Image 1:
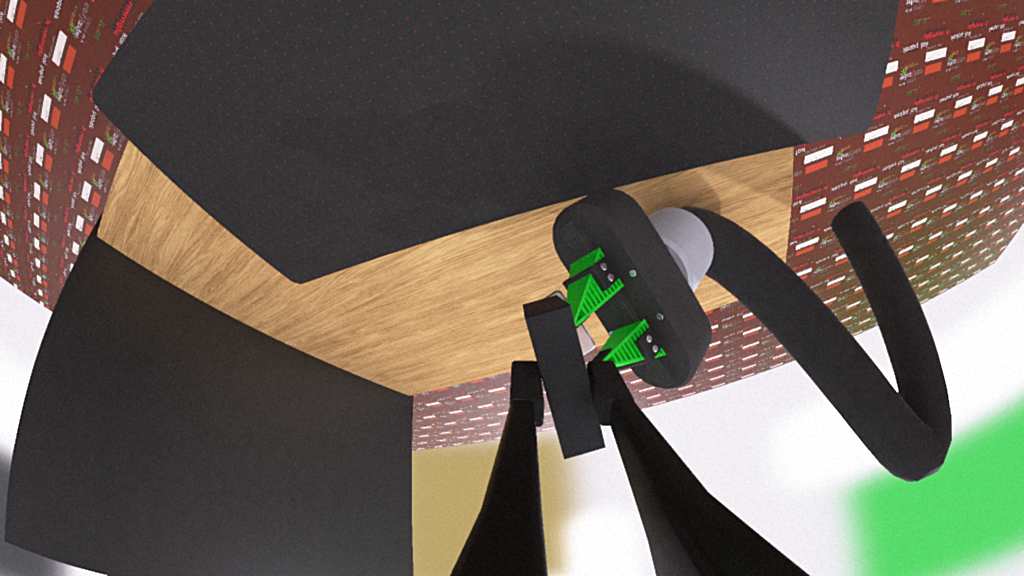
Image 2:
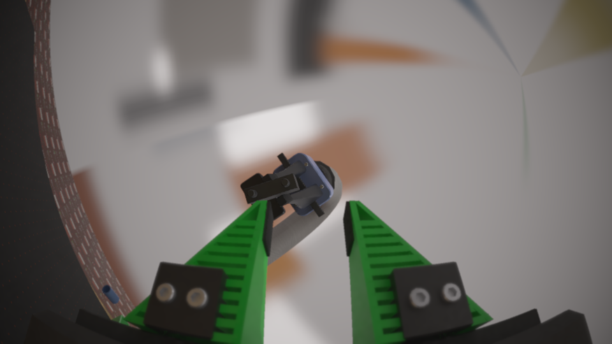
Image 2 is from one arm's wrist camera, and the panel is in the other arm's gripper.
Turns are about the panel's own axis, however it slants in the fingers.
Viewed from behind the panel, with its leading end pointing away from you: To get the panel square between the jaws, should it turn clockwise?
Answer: yes

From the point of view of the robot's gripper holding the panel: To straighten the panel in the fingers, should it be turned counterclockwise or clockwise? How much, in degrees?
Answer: clockwise, 16°

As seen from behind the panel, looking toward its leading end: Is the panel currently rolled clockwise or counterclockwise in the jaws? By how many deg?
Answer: counterclockwise, 16°

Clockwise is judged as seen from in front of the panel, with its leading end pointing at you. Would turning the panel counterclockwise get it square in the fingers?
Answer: yes
